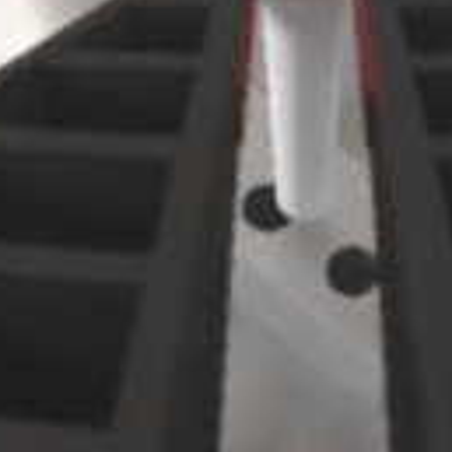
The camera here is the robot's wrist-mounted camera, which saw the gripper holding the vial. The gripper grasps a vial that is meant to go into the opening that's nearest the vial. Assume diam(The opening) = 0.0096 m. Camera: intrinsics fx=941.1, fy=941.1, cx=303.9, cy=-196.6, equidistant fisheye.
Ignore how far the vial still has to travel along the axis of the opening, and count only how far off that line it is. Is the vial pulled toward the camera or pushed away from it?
pulled

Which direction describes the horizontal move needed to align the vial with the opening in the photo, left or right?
Left

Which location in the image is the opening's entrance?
[267, 207]

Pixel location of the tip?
[304, 197]

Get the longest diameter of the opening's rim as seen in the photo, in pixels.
54 px

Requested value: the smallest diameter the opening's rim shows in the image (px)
49 px

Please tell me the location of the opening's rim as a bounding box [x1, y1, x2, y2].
[241, 183, 294, 232]

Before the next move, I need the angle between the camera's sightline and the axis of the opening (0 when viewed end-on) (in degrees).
19°

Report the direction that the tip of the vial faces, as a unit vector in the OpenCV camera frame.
[0.00, 0.67, 0.74]

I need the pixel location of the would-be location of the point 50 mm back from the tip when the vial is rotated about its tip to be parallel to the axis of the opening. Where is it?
[303, 61]
